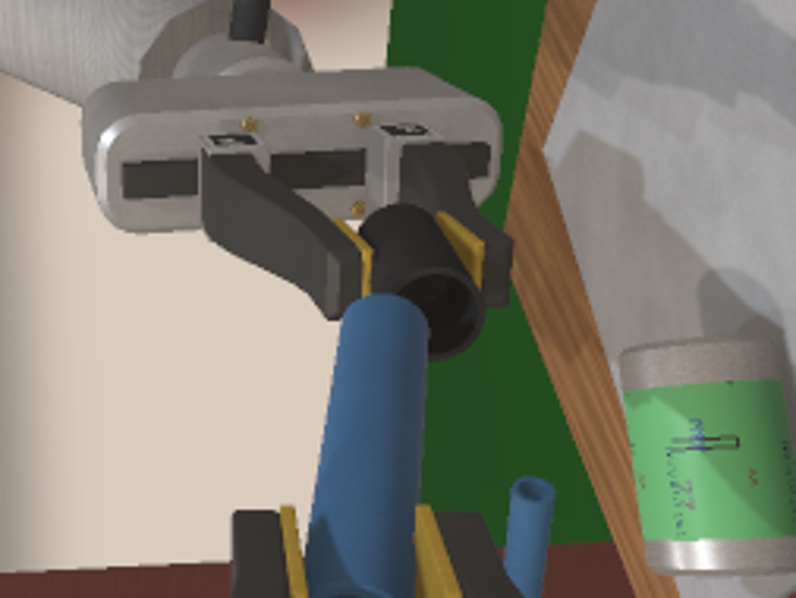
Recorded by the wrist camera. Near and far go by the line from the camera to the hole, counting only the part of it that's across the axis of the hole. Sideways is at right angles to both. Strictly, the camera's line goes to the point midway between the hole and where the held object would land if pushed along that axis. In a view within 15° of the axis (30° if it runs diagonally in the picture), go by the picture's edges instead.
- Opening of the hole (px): (433, 314)
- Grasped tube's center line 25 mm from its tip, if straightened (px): (405, 384)
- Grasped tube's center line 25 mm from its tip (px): (376, 408)
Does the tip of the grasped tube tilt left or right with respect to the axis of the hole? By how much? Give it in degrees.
15.8° right
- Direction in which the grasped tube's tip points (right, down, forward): [0.24, -0.50, 0.83]
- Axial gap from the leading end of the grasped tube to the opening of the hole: 2.7 mm
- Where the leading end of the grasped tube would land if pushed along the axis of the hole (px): (382, 324)
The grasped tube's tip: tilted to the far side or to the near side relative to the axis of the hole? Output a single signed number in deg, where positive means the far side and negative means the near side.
-6.9
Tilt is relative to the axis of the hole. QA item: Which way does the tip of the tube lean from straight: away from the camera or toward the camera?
The tip leans 6.9° toward the camera.
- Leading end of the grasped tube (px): (384, 329)
